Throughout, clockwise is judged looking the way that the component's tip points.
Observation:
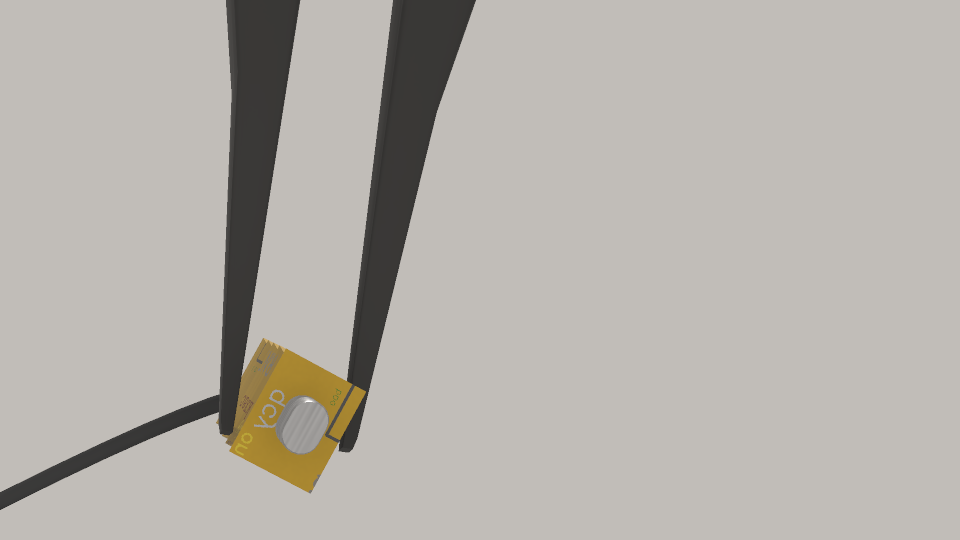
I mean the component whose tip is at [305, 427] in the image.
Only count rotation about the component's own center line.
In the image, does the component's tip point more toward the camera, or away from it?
Toward

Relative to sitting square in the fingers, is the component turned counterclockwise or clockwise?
Counterclockwise
